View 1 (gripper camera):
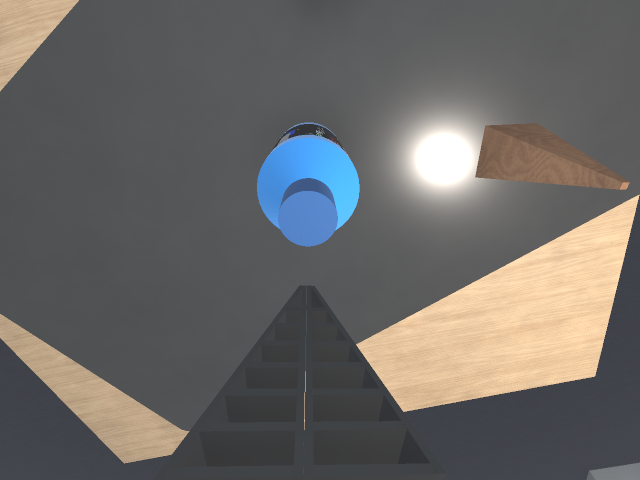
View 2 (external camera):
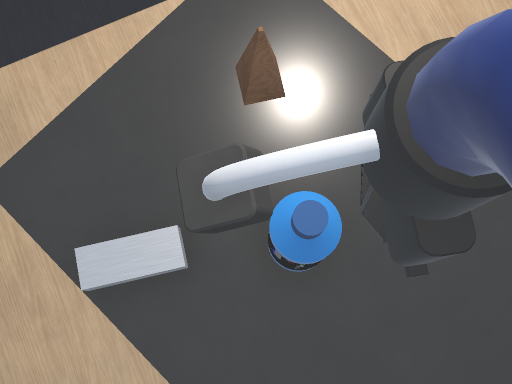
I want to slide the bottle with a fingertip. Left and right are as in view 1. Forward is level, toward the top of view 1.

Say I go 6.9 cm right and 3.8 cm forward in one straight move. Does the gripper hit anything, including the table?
No.
